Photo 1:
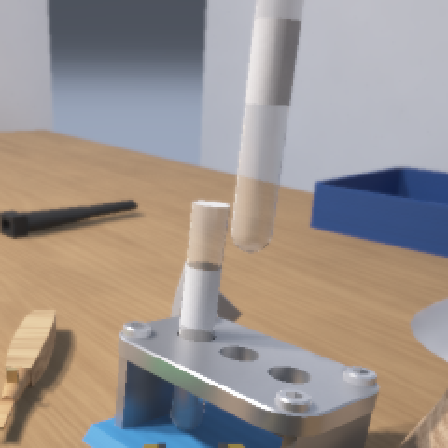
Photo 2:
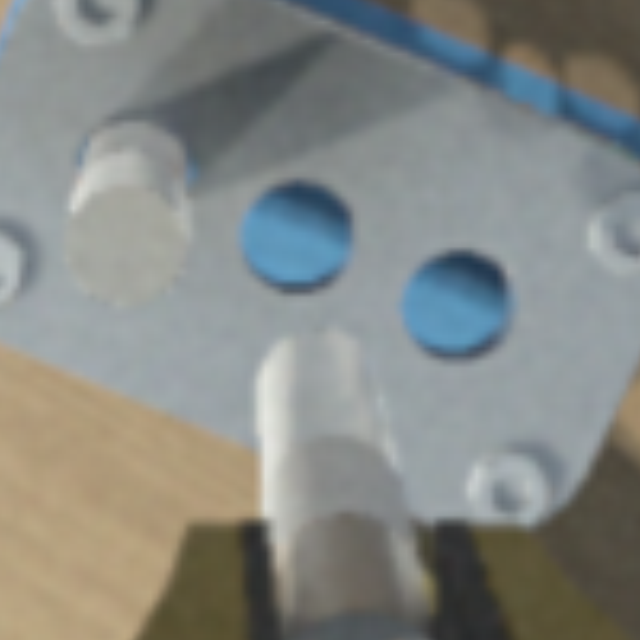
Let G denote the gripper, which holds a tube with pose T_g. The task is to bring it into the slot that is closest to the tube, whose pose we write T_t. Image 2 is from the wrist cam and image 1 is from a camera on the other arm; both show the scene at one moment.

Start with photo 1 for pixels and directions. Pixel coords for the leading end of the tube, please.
(249, 251)
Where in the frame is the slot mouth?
(240, 353)
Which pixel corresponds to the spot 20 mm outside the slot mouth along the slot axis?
(252, 265)
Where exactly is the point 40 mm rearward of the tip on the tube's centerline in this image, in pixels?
(276, 30)
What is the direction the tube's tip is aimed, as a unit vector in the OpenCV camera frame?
[-0.06, 0.92, 0.40]
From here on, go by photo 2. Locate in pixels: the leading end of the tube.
(316, 372)
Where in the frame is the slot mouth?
(298, 237)
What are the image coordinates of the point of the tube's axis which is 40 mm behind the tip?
(344, 576)
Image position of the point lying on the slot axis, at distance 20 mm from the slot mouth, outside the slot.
(310, 293)
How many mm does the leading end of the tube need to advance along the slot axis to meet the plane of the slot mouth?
23.7 mm
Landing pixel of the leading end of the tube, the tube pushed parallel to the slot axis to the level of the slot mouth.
(301, 298)
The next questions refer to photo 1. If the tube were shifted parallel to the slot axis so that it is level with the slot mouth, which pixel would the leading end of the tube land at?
(234, 360)
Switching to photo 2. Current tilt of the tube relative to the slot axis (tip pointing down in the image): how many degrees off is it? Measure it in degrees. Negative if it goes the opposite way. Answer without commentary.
-1
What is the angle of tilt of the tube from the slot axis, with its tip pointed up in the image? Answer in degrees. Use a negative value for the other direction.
1
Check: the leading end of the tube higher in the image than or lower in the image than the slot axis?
lower
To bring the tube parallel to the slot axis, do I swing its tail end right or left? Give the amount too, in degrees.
right, 1°
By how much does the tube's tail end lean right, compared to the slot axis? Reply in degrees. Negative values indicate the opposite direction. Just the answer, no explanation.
-1
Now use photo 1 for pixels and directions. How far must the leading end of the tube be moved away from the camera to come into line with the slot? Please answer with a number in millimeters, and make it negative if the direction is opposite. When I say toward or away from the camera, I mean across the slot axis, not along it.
4.7
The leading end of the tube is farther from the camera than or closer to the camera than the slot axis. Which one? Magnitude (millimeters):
closer, 4.7 mm
